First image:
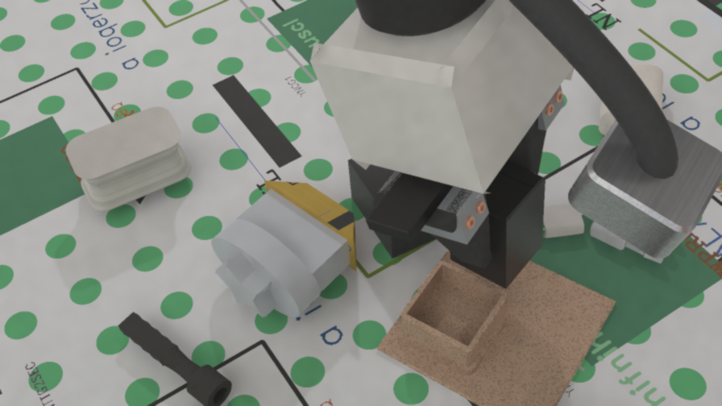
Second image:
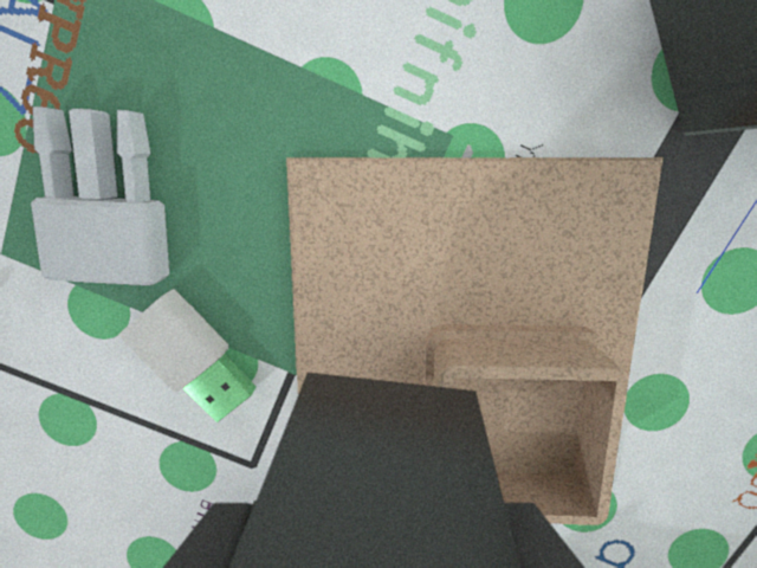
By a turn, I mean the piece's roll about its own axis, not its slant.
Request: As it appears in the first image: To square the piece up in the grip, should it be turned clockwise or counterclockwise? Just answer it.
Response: counterclockwise
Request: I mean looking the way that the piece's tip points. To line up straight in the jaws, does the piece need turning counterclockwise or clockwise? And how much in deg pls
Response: 5° counterclockwise
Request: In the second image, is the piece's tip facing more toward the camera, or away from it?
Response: away
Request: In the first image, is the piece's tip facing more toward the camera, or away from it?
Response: away
